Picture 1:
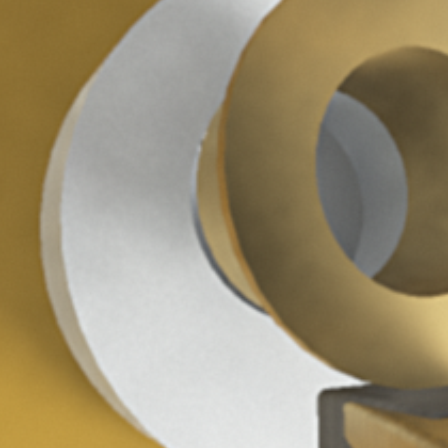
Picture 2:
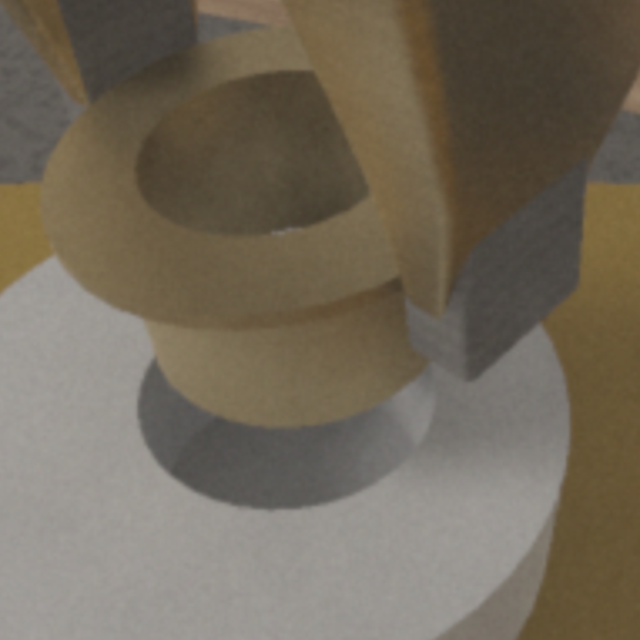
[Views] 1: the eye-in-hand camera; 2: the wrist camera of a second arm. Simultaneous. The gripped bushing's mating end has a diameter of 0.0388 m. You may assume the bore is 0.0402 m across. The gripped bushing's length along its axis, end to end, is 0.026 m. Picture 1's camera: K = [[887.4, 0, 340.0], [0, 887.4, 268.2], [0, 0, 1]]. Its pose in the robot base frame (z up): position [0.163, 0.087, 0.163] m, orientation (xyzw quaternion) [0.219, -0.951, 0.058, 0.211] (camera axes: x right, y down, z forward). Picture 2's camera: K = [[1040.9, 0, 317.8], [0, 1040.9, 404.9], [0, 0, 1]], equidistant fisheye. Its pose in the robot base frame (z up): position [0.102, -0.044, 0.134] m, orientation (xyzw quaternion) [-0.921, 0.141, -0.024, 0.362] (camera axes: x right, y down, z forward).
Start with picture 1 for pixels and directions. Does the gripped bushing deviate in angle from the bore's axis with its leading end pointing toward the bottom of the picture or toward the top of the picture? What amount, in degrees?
up, 1°
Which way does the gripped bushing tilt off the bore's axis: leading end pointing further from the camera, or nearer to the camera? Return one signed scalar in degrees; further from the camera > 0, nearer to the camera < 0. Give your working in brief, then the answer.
Leading end at (321, 191)
20 mm back along its center line: (398, 177)
If it were straight, that would be at (386, 176)
The difference has a component of 11.8 px further from the camera
At about 6.95 px/mm, that's 11.8 / 6.95 = 1.7 mm
Its tail end leans asin(1.7 / 20) = 5° that way, so its leading end points nearer to the camera
=> -5
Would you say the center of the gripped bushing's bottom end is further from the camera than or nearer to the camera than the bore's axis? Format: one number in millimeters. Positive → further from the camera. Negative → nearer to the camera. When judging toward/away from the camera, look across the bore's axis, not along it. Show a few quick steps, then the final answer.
Picture 1: leading end at (321, 191), bore at (312, 199)
Picture 2: leading end at (300, 306), bore at (285, 389)
Let g be the gap along the axis, d the offset away from picture 1's camera, and s the offset downward in picture 1
s ≈ -0.8 mm
In picture 1 it looks 1.5 mm out along the axis: 0.41 g + 0.91 d + 0.01 s = 1.5
In picture 2 it looks 10.2 mm out along the axis: 0.69 g - 0.56 d + 0.47 s = 10.2
Solving: g = 12.2 mm, d = -3.8 mm
=> -3.8
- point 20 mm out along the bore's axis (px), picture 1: (369, 186)
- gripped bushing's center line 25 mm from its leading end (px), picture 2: (269, 149)
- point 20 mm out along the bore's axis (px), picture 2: (272, 275)
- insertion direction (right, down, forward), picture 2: [0.06, 0.67, 0.74]
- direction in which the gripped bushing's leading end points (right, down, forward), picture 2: [0.12, 0.63, 0.77]
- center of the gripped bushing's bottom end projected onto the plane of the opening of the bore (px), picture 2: (306, 373)
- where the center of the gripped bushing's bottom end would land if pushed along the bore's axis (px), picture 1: (290, 199)
